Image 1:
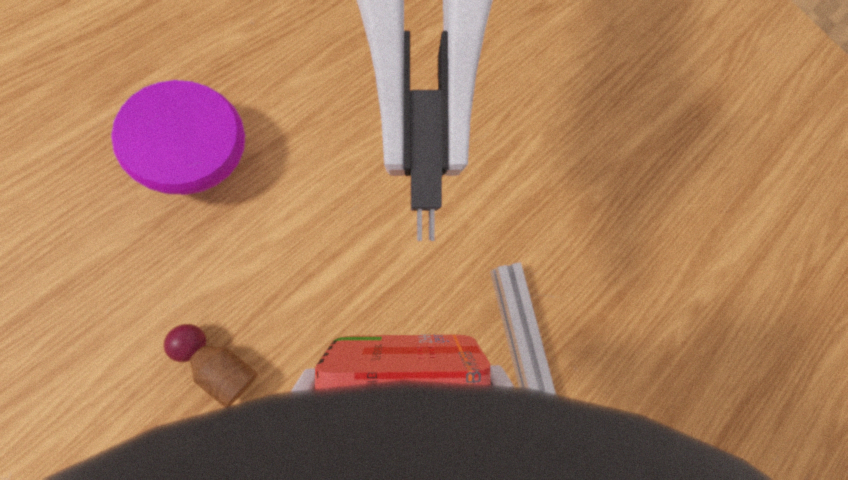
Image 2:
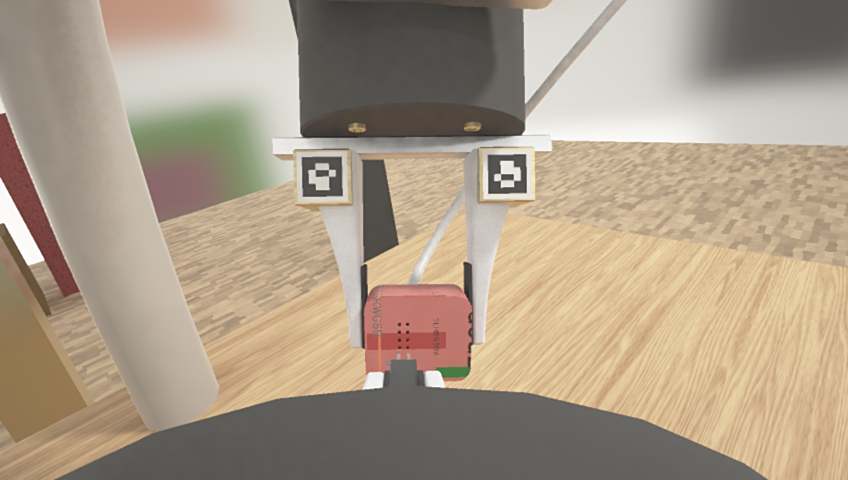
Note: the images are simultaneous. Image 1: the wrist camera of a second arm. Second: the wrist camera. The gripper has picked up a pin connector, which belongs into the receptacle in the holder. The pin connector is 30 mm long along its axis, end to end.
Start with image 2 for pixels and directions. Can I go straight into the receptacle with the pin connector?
Yes. It's lined up and straight, so push it straight in.

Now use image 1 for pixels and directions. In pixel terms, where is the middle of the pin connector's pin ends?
(425, 240)

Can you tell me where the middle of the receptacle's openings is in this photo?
(426, 351)

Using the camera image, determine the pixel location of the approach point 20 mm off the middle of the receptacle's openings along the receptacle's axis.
(425, 257)

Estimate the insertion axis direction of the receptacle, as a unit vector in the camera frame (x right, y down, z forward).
[0.00, 1.00, 0.02]

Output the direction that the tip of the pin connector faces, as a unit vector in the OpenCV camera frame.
[0.00, 1.00, 0.02]

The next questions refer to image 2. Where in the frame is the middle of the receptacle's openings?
(403, 336)

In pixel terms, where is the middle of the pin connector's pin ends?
(403, 369)

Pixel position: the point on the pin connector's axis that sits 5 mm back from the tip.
(403, 378)

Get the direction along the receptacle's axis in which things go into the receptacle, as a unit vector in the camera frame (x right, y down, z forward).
[-0.04, -0.13, 0.99]

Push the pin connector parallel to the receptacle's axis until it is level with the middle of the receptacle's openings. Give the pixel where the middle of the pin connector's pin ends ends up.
(403, 336)

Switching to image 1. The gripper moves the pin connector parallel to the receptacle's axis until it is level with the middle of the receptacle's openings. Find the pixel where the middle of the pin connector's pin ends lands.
(425, 351)
